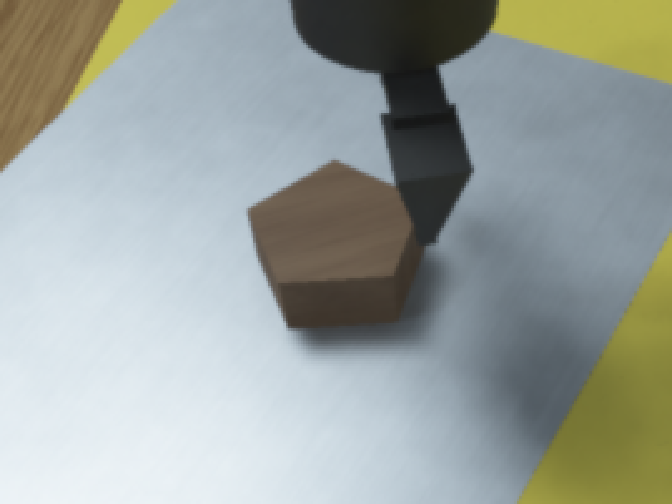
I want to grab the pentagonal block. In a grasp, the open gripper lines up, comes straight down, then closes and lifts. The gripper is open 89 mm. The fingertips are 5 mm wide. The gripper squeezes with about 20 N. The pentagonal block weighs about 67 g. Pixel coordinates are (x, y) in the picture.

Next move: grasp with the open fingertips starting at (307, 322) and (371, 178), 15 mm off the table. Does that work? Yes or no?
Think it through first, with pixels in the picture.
Way in: clear.
The fingers overlap it by 14 mm from their tips.
Width at the pads: 68 mm
Once gripped, the pads press on it about 20° from head-on.
Weight: about 67 g
Center of mass: (338, 247), 1 mm horizontally from the middle of where it's gripped
The pads can hold that.
Answer: Yes
